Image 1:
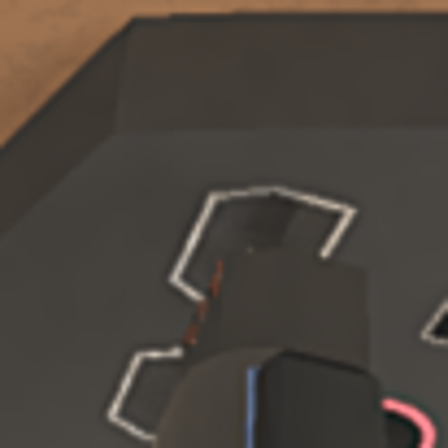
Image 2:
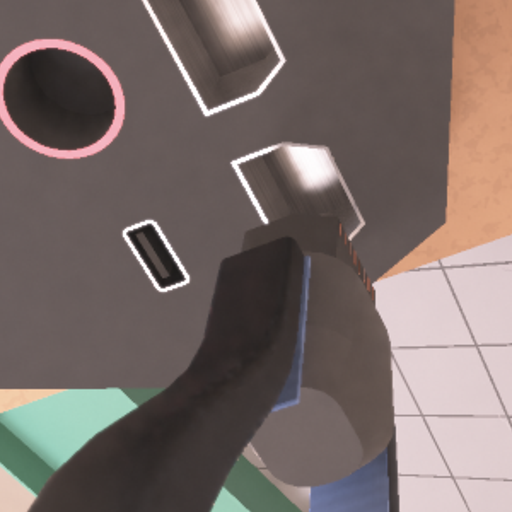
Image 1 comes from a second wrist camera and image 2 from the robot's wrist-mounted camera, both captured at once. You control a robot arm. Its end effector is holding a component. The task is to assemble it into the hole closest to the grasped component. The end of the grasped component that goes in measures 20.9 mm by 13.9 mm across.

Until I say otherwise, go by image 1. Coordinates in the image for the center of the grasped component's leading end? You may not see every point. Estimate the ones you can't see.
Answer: (265,311)
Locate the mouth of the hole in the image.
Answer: (254,254)
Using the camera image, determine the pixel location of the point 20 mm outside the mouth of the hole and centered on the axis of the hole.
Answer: (249,397)
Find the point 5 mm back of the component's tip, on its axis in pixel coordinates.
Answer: (264,349)
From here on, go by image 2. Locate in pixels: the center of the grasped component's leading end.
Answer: (315,268)
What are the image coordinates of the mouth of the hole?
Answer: (303,201)
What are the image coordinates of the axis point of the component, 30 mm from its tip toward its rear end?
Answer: (306,402)
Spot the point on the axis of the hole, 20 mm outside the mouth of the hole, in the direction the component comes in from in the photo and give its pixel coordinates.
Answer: (296,270)
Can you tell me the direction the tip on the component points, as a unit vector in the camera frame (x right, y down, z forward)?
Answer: [0.00, -0.47, 0.88]
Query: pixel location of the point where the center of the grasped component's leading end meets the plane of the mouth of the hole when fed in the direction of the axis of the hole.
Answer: (318,226)
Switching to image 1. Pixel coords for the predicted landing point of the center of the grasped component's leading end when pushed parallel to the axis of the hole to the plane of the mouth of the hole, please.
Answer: (267,224)
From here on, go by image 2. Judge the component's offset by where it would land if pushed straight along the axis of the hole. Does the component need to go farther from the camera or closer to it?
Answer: Closer to the camera, by 4.5 mm.
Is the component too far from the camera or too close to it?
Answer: Too far from the camera, by 4.5 mm.
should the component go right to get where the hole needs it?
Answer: no
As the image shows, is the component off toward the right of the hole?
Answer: Yes
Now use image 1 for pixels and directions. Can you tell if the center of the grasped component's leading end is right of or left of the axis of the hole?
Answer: Right
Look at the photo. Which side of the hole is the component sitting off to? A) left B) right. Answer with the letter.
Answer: B
